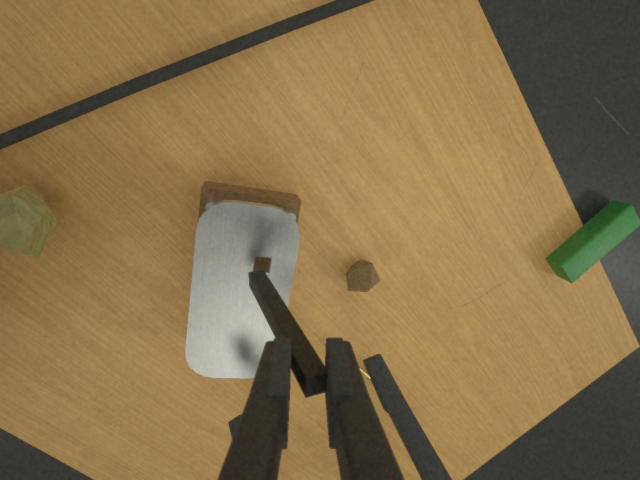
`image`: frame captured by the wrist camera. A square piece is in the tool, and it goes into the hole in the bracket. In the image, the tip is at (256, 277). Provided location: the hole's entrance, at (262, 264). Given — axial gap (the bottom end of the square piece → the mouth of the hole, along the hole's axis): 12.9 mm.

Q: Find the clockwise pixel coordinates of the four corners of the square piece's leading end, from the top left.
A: (248, 271), (263, 269), (263, 283), (248, 285)
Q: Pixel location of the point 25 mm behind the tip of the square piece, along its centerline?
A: (270, 302)
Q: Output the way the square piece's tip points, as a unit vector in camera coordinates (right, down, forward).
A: [-0.39, -0.33, 0.86]
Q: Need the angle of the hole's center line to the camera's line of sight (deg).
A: 23 degrees
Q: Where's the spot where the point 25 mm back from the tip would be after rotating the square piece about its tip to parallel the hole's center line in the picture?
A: (258, 301)
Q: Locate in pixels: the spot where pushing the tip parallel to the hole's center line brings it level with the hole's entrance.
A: (255, 267)
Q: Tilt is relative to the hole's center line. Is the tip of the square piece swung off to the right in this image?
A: No.
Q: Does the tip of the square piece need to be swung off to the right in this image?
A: Yes.
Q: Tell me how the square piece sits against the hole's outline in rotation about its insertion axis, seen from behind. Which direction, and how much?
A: Counterclockwise, 9 degrees
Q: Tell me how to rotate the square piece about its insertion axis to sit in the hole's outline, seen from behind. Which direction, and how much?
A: Clockwise, 9 degrees
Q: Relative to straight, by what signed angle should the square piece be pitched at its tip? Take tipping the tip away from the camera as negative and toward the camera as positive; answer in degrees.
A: -2°
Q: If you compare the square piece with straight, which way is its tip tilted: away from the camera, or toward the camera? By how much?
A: Toward the camera, 2 degrees
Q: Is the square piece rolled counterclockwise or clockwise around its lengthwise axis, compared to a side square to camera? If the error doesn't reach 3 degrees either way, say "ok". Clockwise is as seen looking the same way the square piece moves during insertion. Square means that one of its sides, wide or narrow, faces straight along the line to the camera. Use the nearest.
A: Clockwise
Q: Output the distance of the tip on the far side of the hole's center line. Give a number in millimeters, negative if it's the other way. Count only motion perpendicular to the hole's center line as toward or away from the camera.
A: 1.1
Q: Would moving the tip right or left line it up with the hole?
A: Right
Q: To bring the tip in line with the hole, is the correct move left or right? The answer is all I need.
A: Right
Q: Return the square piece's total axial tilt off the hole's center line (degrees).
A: 12 degrees
